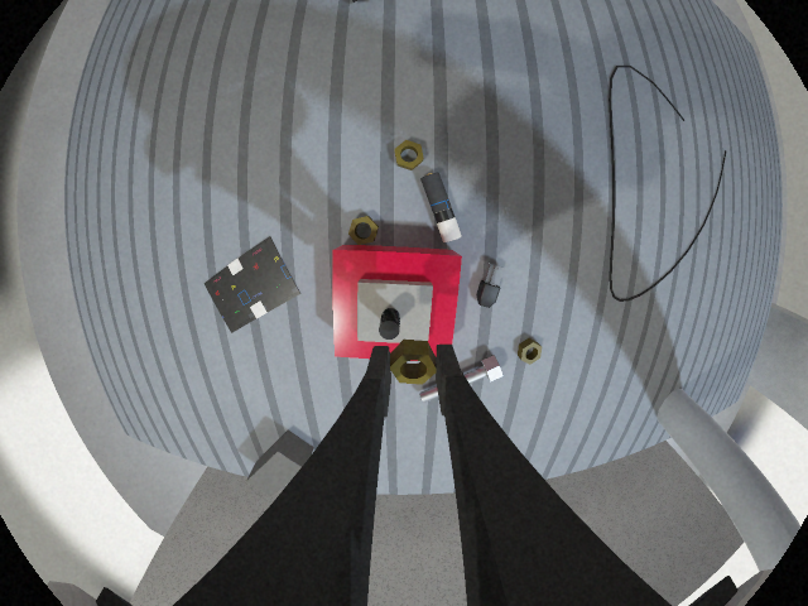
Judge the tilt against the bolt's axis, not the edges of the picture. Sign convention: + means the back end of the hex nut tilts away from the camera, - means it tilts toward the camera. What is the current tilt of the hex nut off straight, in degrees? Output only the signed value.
+15.3
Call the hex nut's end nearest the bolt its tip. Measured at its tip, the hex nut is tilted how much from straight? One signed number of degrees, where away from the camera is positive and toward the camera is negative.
-15.3°
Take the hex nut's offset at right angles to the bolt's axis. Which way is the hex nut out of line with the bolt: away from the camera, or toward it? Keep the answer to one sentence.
It is out of line away from the camera.
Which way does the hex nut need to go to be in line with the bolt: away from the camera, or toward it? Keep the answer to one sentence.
It needs to go toward the camera.
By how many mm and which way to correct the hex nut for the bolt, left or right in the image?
12.6 mm left
